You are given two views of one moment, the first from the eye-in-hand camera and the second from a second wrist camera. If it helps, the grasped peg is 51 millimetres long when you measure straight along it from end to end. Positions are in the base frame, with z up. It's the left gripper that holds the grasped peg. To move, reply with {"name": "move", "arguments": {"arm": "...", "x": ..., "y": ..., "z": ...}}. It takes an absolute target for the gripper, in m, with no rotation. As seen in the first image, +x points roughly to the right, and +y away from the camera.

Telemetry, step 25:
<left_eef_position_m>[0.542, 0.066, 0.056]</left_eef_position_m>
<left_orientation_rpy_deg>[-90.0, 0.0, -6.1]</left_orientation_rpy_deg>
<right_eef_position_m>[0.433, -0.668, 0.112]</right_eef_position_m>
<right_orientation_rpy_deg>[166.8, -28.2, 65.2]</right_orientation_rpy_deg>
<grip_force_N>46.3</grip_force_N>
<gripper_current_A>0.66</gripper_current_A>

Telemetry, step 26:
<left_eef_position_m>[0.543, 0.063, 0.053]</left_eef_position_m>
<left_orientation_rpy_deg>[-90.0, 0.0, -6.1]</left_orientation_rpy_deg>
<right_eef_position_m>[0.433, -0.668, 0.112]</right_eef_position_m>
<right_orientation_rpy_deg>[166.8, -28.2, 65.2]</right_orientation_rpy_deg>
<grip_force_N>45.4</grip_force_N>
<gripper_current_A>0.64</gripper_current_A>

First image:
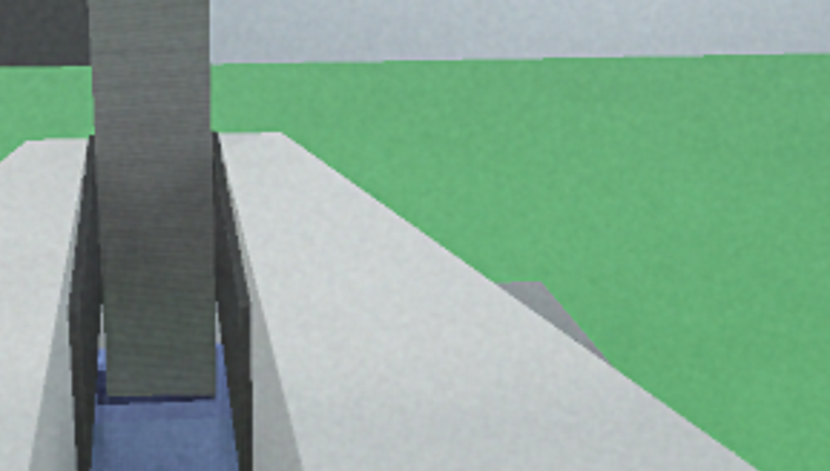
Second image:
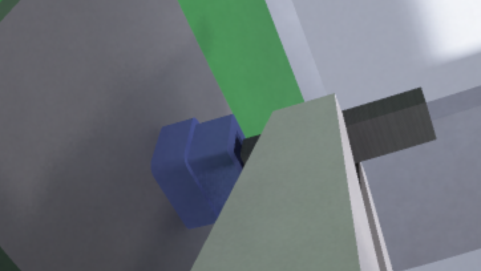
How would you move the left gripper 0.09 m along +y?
{"name": "move", "arguments": {"arm": "left", "x": 0.543, "y": 0.153, "z": 0.053}}

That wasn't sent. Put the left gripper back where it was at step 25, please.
{"name": "move", "arguments": {"arm": "left", "x": 0.542, "y": 0.066, "z": 0.056}}

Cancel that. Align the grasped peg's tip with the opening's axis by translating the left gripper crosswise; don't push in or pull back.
{"name": "move", "arguments": {"arm": "left", "x": 0.542, "y": 0.064, "z": 0.053}}

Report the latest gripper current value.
0.64 A
